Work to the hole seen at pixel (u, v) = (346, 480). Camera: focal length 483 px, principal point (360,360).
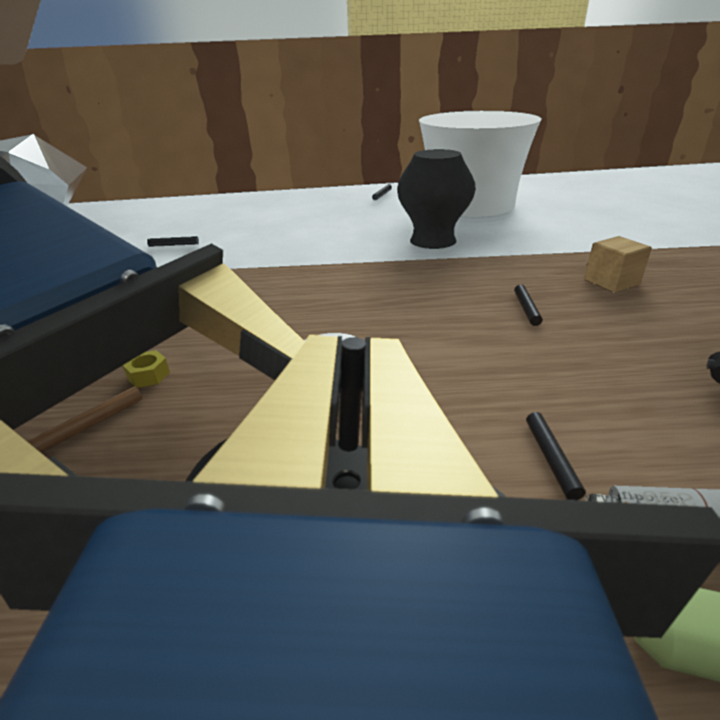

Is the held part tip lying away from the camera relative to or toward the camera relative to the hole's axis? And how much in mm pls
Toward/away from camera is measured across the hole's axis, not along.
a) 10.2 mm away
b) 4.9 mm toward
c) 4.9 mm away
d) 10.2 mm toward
c
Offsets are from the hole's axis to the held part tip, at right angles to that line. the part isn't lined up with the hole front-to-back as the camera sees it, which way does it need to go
forward, toward the camera
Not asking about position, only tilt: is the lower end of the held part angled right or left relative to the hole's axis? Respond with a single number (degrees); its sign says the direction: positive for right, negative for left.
-5
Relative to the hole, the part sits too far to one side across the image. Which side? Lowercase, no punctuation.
right
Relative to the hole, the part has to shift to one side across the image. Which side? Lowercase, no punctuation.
left
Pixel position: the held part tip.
(348,444)
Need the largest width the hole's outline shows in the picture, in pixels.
26
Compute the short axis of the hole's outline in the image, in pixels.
19
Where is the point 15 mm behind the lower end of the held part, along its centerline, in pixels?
(350,396)
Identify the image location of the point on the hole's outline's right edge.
(359,479)
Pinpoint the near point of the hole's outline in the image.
(346,490)
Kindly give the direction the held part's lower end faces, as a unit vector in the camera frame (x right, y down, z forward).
[-0.05, 0.83, 0.55]
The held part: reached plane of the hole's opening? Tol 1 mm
No
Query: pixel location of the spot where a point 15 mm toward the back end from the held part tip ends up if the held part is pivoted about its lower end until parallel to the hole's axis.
(345,396)
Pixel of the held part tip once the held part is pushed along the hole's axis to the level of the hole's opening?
(349,465)
